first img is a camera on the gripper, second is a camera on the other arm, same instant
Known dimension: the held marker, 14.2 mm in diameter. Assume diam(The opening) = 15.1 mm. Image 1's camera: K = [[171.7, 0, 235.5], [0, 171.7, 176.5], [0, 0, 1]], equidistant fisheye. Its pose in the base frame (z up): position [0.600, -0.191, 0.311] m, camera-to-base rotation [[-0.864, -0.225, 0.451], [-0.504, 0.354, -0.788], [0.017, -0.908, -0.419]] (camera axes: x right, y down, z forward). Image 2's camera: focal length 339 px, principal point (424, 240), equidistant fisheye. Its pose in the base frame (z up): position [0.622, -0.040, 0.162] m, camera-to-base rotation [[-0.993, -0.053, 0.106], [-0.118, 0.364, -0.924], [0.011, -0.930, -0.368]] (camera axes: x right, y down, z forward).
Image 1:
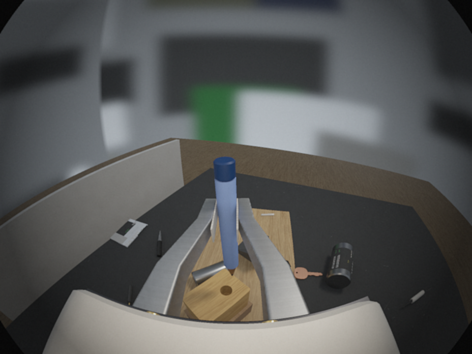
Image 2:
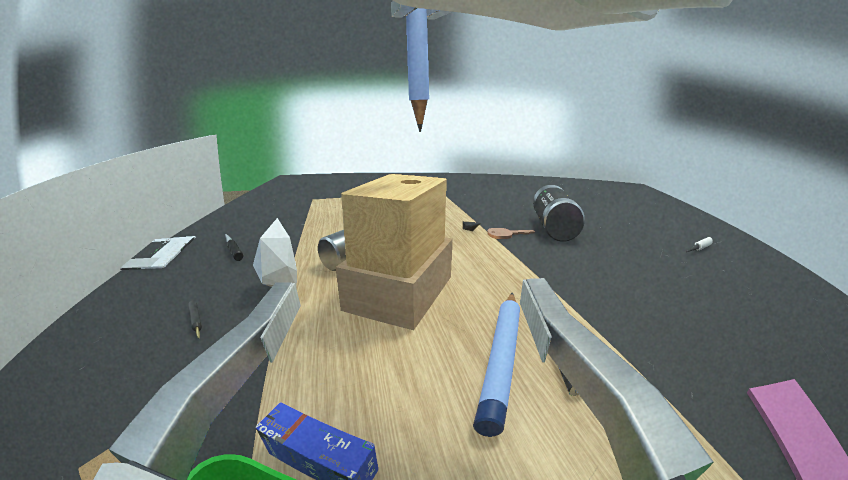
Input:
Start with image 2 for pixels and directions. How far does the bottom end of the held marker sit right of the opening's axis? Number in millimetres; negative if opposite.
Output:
6.4
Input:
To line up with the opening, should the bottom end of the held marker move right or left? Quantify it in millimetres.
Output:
Left, 6.4 mm
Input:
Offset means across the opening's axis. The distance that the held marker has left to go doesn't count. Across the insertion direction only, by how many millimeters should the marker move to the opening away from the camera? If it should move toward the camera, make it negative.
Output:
-3.2 mm
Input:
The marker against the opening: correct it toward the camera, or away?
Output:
toward the camera
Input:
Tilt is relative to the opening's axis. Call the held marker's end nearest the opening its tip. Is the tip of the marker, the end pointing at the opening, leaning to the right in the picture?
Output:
Yes
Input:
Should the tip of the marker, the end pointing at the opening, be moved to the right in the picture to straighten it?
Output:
No
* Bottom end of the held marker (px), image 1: (232, 275)
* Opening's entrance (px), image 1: (226, 290)
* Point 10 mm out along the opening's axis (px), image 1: (225, 286)
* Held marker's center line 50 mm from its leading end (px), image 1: (229, 245)
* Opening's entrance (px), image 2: (410, 181)
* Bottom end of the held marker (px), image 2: (420, 131)
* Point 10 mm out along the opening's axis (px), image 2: (410, 168)
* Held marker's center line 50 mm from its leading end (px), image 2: (417, 62)
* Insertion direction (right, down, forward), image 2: [-0.01, 0.93, 0.37]
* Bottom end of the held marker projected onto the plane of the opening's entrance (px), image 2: (419, 180)
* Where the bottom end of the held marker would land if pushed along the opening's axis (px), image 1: (232, 290)
